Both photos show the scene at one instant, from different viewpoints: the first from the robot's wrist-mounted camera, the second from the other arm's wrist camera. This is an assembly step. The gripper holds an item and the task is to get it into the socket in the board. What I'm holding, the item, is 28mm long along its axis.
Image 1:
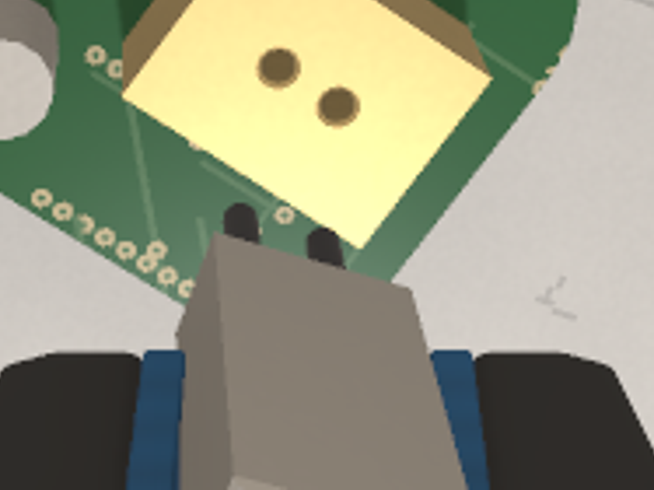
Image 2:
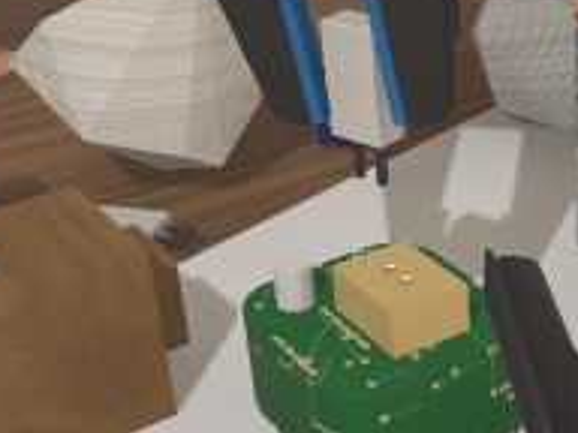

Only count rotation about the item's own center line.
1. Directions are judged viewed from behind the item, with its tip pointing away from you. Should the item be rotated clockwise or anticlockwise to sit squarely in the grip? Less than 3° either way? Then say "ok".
anticlockwise
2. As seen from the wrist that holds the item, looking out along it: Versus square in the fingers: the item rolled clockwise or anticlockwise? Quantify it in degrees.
clockwise, 20°
